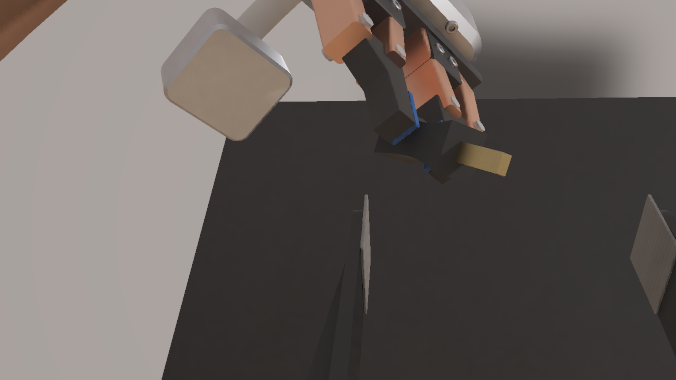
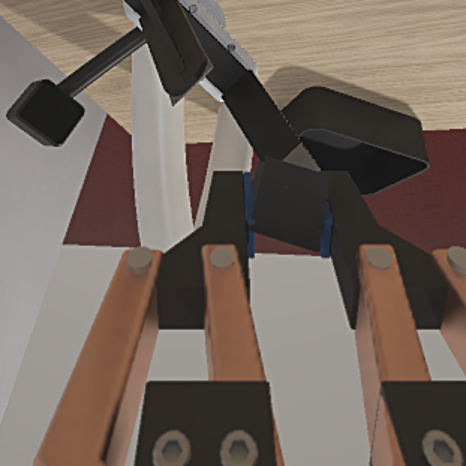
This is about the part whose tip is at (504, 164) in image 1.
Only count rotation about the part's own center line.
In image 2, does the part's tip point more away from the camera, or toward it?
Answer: away
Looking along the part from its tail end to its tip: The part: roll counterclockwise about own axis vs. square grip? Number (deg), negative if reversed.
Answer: -16
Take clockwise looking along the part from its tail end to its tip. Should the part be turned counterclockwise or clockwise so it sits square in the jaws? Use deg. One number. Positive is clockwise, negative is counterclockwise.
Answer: -16
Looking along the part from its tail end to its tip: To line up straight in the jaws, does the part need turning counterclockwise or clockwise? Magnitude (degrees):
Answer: 16° counterclockwise
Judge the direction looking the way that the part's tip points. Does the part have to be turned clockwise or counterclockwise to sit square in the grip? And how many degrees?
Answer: 16° counterclockwise
